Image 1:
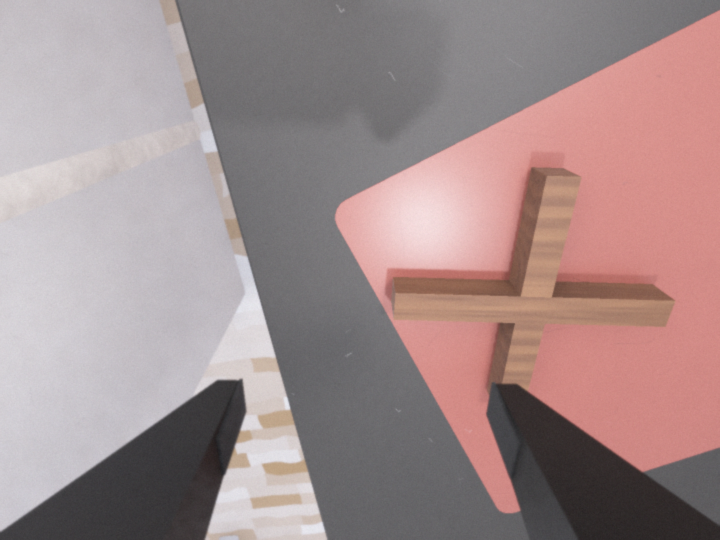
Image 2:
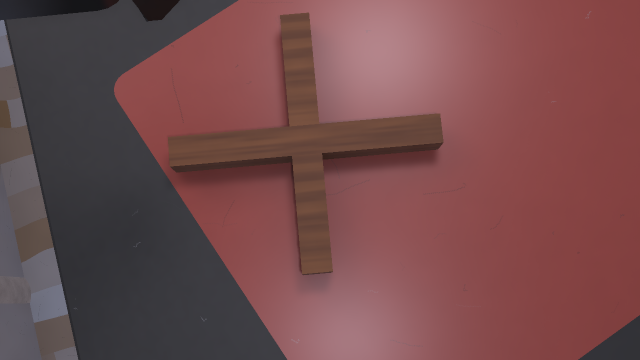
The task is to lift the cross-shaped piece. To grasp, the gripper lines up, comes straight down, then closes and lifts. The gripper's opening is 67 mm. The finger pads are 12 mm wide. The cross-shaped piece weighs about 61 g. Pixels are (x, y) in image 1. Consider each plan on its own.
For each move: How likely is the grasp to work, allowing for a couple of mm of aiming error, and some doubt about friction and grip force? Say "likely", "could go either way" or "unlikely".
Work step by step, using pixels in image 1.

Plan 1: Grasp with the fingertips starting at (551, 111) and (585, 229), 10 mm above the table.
Way in: clear.
The fingers overlap it by 10 mm from their tips.
They meet a corner or a slope.
That's too steep for friction to hold.
Answer: unlikely

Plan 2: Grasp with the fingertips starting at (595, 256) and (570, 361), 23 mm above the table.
Way in: clear.
Between the pads: nothing. They close 2 mm short of it.
Answer: unlikely

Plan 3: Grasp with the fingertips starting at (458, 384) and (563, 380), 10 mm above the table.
Way in: clear.
The fingers overlap it by 10 mm from their tips.
Width at the pads: 17 mm
Once gripped, the pads press on it head-on.
Weight: about 61 g
Center of mass: (526, 301), 59 mm horizontally from the middle of where it's gripped
The pads can hold that.
Answer: likely

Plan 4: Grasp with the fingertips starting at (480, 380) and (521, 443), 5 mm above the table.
Way in: clear.
The fingers overlap it by 16 mm from their tips.
They only catch its edge, so the first finger pushes it aside.
Answer: unlikely

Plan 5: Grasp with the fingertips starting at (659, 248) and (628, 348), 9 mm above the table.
Way in: clear.
The fingers overlap it by 12 mm from their tips.
Width at the pads: 17 mm
Once gripped, the pads press on it head-on.
Weight: about 61 g
Center of mass: (526, 301), 69 mm horizontally from the middle of where it's gripped
The pads can hold that.
Answer: likely

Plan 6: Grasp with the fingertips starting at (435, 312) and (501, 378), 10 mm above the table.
Way in: a finger hits the cross-shaped piece at (445, 314).
Answer: unlikely
